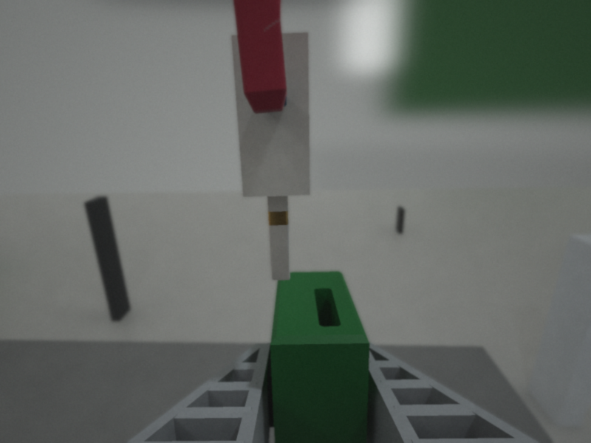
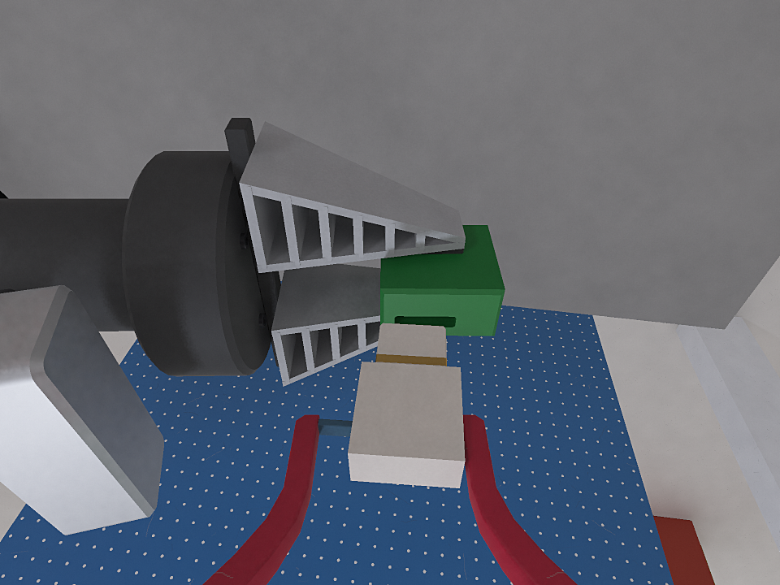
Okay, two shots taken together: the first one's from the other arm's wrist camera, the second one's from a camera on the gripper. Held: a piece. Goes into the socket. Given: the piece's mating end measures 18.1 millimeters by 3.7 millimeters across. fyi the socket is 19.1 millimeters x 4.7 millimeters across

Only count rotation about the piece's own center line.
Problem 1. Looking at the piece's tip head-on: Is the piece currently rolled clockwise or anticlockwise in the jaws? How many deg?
0.0°
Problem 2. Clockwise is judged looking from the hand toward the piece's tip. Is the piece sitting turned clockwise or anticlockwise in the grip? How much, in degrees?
0.0°
